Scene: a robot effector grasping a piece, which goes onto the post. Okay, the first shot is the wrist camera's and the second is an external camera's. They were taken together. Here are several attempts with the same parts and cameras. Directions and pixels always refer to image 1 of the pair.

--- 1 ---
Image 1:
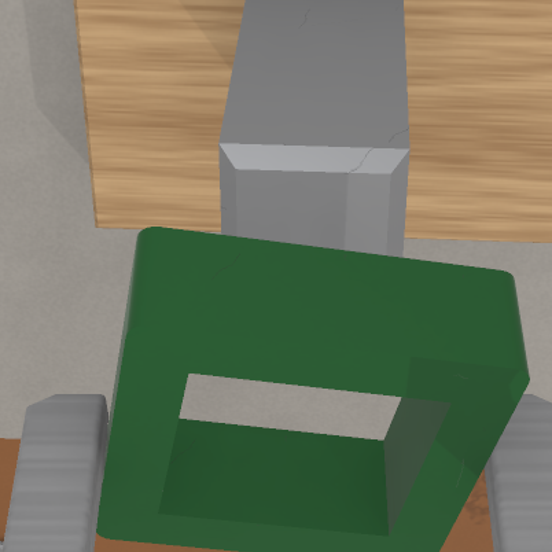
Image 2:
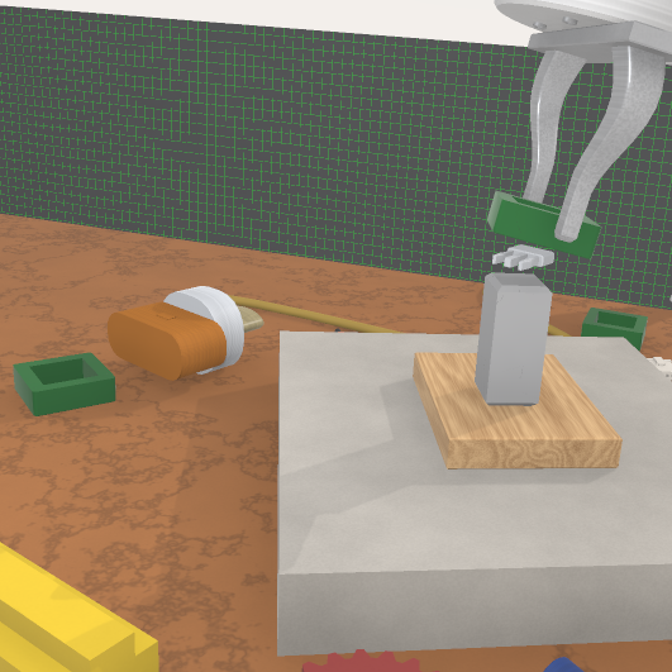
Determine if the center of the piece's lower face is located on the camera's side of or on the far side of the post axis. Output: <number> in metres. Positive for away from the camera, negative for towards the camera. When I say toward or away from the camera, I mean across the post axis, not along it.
0.0049
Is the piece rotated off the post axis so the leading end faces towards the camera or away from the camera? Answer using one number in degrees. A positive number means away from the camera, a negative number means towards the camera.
-12
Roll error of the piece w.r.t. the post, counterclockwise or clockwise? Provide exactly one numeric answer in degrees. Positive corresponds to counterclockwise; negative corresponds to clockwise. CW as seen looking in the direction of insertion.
-11
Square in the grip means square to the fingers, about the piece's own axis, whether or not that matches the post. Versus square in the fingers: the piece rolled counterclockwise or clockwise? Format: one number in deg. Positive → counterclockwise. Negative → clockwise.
-11
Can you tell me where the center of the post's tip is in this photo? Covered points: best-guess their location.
(312, 234)
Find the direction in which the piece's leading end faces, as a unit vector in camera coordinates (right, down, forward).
[0.00, -0.72, 0.69]

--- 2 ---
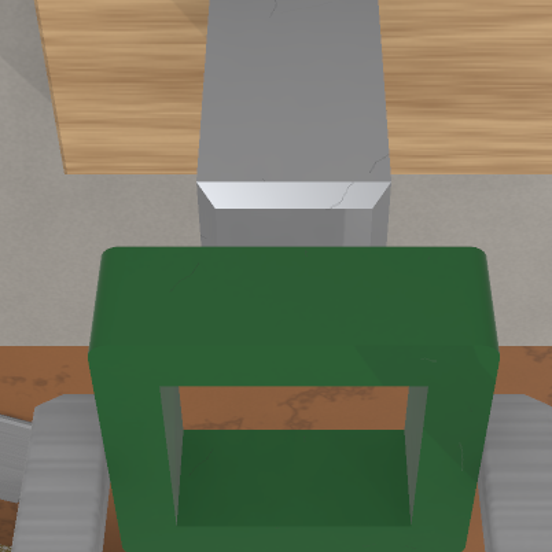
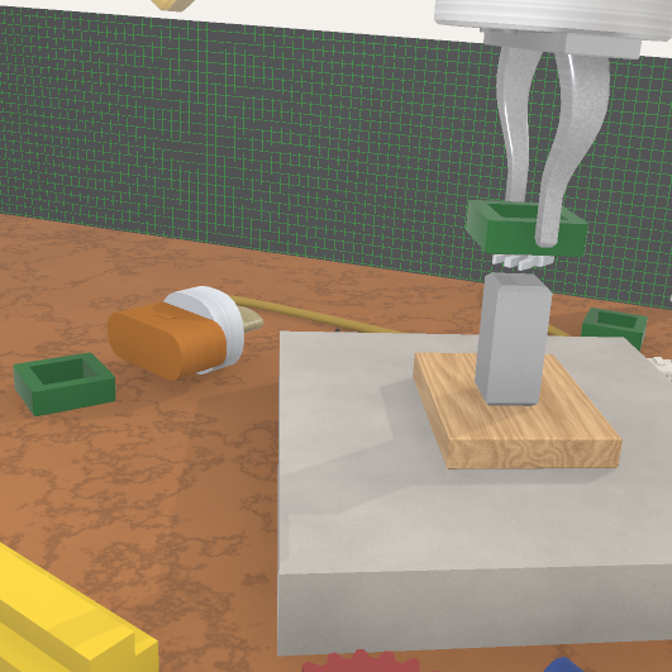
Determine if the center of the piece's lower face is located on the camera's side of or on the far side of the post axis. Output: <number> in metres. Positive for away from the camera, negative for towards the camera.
0.0000
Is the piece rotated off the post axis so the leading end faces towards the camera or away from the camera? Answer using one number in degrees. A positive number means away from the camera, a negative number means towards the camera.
0
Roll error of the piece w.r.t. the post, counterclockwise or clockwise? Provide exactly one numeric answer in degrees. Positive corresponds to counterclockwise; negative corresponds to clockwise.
0
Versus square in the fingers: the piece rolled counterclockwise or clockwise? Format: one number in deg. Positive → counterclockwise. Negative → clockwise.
0
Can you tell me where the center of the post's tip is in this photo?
(293, 260)
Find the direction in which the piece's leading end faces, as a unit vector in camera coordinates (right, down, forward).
[0.00, -0.72, 0.69]

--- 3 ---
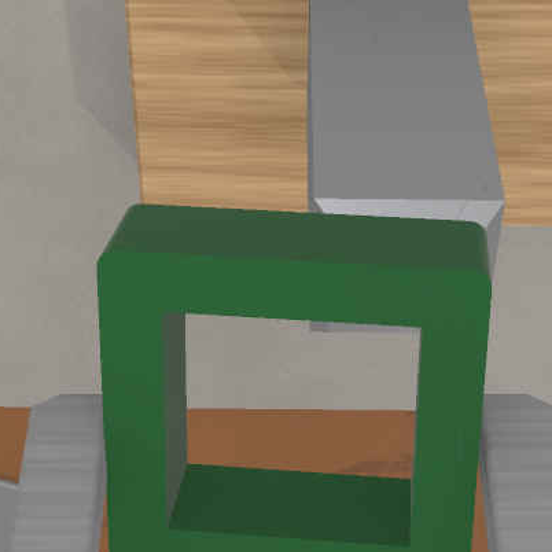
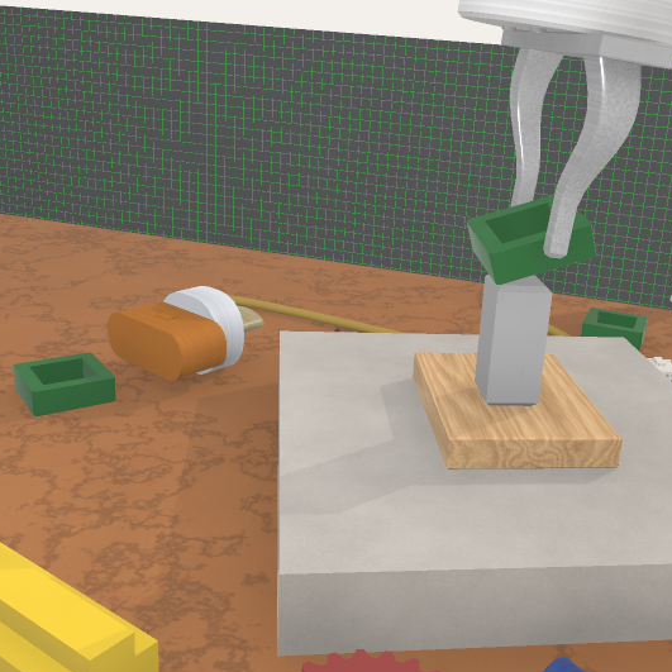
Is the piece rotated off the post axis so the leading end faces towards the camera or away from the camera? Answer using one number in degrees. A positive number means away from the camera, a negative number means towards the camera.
19
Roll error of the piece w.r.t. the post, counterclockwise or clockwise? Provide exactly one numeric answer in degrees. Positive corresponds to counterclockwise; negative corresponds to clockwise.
1
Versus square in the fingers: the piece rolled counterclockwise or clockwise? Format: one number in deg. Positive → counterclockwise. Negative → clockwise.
-1
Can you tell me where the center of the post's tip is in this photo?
(404, 281)
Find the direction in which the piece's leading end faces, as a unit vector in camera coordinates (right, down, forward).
[0.10, -0.37, 0.92]
